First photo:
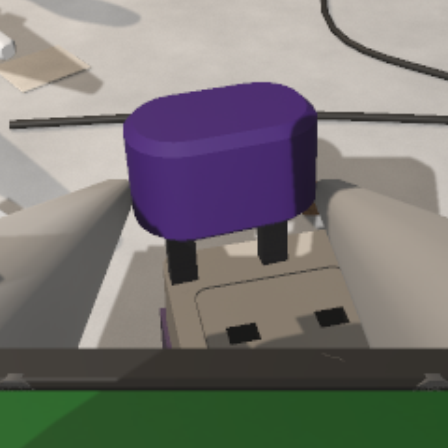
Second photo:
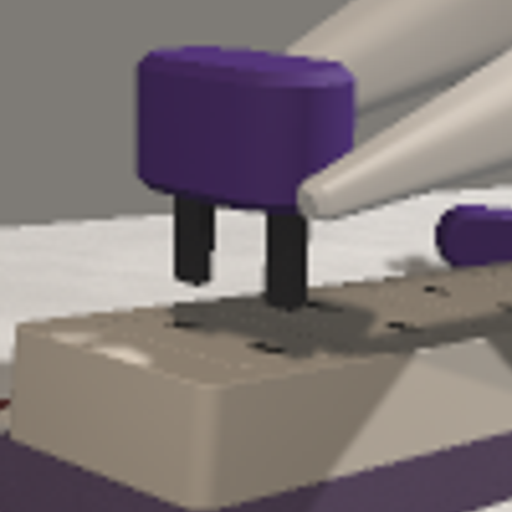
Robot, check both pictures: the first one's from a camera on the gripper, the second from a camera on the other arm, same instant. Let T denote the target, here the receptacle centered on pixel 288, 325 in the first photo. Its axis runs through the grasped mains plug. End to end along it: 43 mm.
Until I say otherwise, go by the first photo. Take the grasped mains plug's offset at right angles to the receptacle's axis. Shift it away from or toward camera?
Toward
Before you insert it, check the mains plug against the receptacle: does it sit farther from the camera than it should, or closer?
Farther
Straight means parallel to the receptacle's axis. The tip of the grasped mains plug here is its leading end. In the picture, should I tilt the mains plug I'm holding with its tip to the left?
Yes
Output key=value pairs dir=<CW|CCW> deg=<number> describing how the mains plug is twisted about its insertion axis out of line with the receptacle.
dir=CCW deg=2.3
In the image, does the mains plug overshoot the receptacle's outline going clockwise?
No.
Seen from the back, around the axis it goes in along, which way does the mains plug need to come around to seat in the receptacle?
Clockwise
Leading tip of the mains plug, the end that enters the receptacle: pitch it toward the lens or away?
Away
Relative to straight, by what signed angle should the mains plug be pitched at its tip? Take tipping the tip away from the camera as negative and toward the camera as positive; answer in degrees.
-4.8°
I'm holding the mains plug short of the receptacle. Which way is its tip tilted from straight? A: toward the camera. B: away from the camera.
A
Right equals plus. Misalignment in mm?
-14.6 mm
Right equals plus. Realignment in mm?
14.6 mm
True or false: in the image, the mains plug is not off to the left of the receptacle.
False
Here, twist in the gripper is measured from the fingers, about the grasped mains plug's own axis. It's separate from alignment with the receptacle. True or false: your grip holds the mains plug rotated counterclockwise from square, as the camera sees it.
True
